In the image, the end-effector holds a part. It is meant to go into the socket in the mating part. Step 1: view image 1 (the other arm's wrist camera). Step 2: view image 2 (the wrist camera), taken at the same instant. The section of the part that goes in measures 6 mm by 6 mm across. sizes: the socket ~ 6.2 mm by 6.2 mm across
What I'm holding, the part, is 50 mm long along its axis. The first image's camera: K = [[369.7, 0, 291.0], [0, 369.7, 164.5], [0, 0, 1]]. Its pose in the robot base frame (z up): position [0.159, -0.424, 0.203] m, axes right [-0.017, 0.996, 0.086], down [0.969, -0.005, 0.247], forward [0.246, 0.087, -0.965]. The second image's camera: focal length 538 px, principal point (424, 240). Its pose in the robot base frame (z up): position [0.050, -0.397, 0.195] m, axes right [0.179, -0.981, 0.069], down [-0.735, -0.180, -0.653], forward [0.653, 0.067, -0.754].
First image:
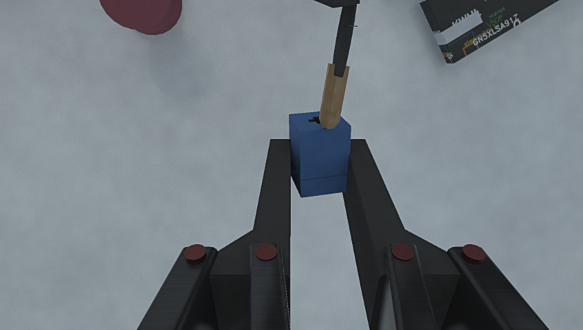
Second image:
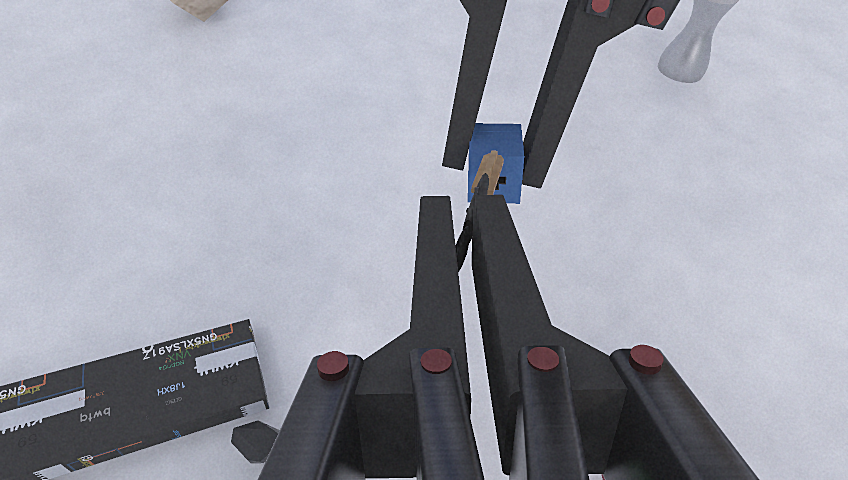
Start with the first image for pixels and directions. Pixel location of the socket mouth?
(318, 119)
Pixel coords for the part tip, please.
(327, 127)
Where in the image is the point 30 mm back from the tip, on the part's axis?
(346, 22)
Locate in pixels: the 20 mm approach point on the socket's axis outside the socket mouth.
(319, 56)
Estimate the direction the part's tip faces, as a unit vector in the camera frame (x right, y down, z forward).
[-0.14, 0.93, 0.34]
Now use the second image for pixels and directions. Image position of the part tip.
(494, 155)
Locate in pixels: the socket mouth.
(494, 180)
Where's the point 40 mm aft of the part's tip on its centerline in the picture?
(463, 242)
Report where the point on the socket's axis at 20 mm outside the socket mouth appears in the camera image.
(495, 216)
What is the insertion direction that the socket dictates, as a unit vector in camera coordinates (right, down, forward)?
[0.10, -0.59, 0.80]
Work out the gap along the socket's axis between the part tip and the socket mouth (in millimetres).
0.5 mm
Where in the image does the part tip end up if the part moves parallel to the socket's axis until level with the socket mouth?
(494, 155)
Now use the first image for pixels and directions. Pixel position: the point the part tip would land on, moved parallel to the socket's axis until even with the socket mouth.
(327, 129)
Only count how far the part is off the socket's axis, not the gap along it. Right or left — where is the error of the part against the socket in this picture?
Right
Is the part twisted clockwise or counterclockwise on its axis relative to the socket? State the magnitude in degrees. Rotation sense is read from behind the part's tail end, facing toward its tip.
Clockwise, 4 degrees
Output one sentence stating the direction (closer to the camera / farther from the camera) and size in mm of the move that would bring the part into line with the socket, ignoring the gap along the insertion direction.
Move it 8.0 mm farther from the camera.
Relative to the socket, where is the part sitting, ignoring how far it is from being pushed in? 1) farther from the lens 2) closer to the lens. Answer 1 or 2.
2
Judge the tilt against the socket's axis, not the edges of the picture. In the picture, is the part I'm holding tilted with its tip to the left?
Yes
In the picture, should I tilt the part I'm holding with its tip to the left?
No
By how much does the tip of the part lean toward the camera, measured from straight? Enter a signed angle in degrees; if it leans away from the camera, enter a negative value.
8°
